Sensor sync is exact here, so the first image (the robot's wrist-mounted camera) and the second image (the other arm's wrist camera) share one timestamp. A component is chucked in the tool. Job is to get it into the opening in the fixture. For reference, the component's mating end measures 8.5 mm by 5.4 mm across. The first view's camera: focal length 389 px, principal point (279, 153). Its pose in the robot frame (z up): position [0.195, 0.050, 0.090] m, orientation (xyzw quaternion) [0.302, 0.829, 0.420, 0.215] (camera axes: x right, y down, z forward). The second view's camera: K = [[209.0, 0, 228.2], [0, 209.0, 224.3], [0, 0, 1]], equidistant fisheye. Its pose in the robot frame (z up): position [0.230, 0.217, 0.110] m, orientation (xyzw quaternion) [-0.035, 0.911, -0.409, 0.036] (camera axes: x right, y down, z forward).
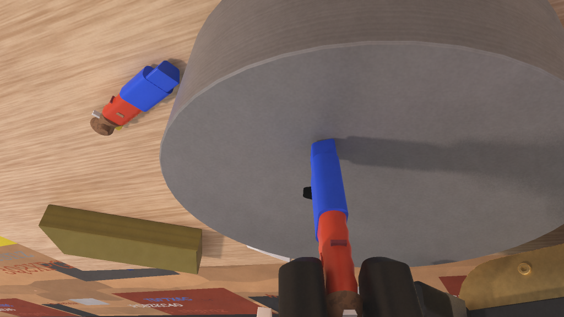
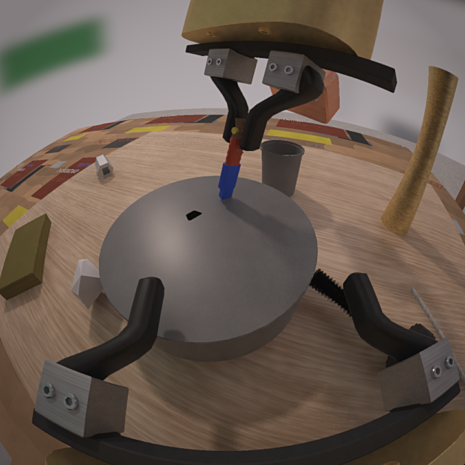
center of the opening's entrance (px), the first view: (314, 193)
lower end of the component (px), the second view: (224, 196)
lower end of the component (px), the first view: (321, 151)
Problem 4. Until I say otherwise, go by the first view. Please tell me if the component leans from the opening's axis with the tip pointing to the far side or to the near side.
far side
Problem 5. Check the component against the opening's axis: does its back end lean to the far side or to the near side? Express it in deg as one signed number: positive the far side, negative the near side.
-14
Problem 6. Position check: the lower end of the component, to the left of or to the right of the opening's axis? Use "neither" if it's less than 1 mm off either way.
right
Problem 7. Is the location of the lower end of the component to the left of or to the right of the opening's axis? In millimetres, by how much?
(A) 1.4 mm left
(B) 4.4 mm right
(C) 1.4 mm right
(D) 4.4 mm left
C
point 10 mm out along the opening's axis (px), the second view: (190, 200)
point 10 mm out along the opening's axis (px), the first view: (312, 224)
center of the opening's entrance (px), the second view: (192, 214)
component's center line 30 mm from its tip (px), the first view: (335, 260)
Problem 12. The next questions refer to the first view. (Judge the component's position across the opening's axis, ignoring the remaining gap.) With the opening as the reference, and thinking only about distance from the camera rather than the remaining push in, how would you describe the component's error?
Closer to the camera than the target
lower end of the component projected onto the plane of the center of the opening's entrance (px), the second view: (224, 198)
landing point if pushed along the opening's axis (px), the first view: (322, 147)
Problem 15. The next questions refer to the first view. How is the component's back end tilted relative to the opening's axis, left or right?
right
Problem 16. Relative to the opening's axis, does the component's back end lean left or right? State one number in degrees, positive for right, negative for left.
7
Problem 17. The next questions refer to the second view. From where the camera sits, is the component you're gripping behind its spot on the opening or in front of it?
Behind
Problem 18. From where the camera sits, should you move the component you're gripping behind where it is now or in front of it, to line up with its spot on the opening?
In front
